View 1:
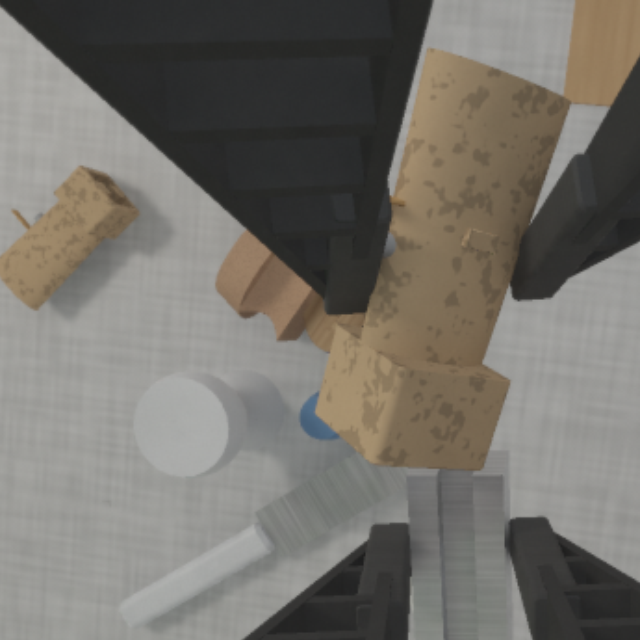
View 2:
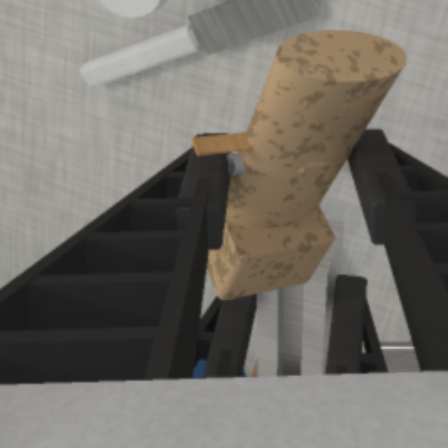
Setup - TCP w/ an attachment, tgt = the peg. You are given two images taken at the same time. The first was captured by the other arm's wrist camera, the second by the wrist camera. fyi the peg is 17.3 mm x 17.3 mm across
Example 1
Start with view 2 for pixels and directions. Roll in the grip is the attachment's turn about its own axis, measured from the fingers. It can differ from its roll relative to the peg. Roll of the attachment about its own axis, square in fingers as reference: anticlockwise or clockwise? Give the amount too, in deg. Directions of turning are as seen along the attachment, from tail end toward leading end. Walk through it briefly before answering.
Across its leading end, its midline runs from [201, 255] to [292, 239]
Square in the fingers, that would run from [198, 239] to [296, 255]
So it's rolled about 22° anticlockwise
=> 22 deg anticlockwise
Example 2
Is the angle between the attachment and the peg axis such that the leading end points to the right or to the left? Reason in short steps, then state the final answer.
Leading end at [248, 247]
50 mm back along its center line: [324, 95]
If it were straight, that would be at [243, 65]
The difference has a component of 80.3 px to the right
At about 5.29 px/mm, that's 80.3 / 5.29 = 15.2 mm
Its tail end leans asin(15.2 / 50) = 18° that way, so its leading end points to the left
=> left
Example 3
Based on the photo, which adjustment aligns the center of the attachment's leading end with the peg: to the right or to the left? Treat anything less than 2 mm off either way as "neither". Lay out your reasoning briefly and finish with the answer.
Leading end at [248, 247], peg at [301, 239]
Gap along the axis ≈ 7.1 mm
Pushed straight on, it lands at [248, 268]
Its miss has a component of 52.4 px to the left
Scale that way ≈ 4.25 px/mm
Offset = 52.4 / 4.25 = 12.3 mm
=> right
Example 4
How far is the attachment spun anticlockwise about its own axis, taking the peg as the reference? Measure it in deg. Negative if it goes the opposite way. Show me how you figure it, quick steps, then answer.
Across its leading end, its midline runs from [201, 255] to [292, 239]
Matched to the peg, that would run from [202, 225] to [294, 269]
So it's rolled about 41° anticlockwise
=> 41
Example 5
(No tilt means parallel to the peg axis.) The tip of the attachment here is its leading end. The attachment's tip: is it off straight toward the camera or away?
Away, by 7°.
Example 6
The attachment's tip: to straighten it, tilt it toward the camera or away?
Toward, by 7°.
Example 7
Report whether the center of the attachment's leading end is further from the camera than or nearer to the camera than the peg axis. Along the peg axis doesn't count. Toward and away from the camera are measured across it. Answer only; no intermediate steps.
nearer
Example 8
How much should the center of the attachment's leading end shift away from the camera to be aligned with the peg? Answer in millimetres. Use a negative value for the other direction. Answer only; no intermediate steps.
9.1
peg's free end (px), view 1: [459, 462]
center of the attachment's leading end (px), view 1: [397, 441]
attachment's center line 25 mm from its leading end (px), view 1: [437, 301]
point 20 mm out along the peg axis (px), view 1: [455, 355]
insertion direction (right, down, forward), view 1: [0.04, 0.97, 0.25]
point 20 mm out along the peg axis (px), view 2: [302, 177]
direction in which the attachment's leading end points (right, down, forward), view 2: [-0.31, 0.72, 0.62]
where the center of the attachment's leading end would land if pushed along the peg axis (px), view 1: [400, 481]
